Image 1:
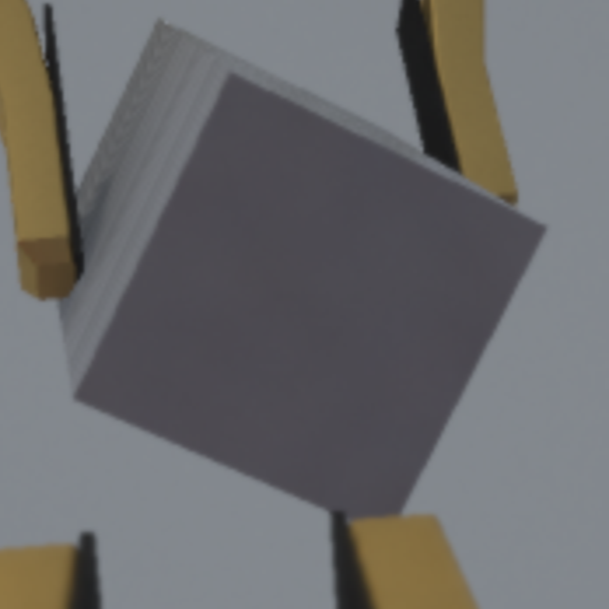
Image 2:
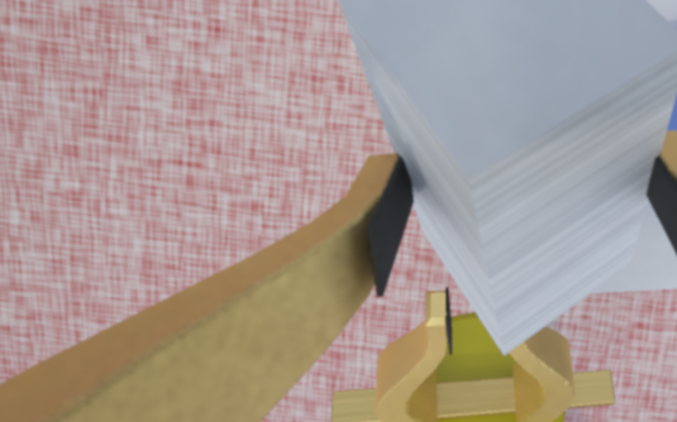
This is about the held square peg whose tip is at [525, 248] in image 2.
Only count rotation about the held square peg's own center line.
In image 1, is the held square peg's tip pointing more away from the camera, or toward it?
Toward

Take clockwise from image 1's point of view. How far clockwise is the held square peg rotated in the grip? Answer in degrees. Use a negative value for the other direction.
30

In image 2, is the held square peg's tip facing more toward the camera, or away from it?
Away
